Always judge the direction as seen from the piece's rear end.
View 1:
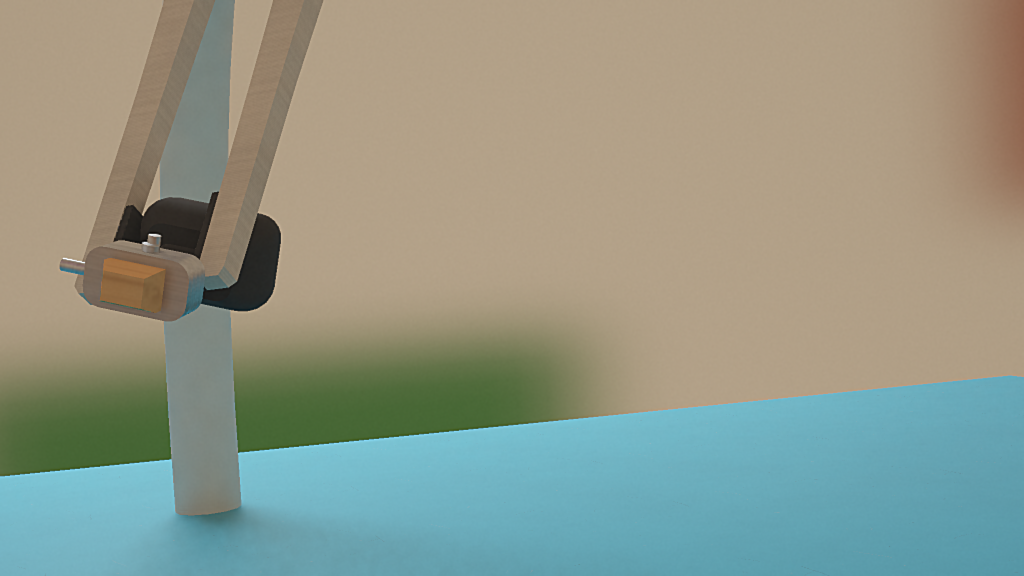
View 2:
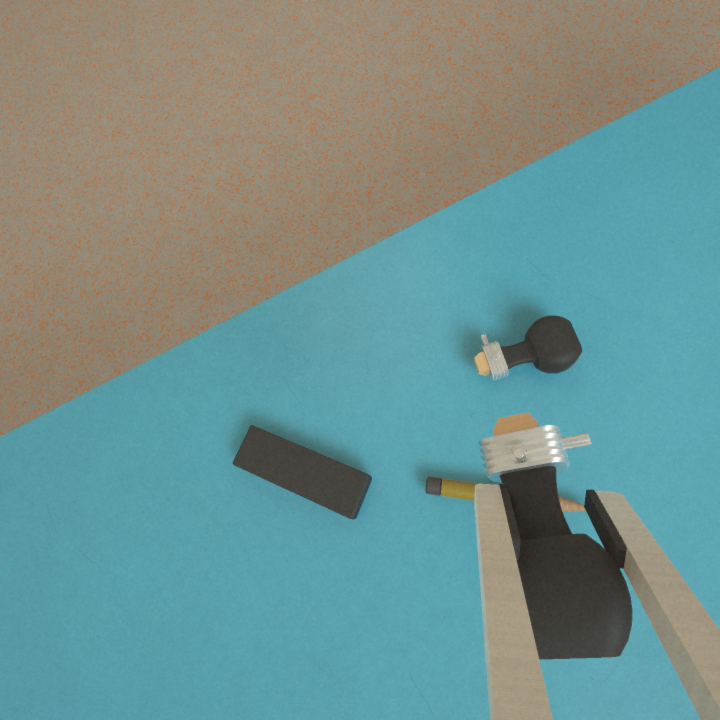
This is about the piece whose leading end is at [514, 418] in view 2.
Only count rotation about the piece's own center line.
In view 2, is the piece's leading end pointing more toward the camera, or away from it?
away
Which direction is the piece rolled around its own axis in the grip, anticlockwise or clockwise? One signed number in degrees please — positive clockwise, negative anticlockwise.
-20
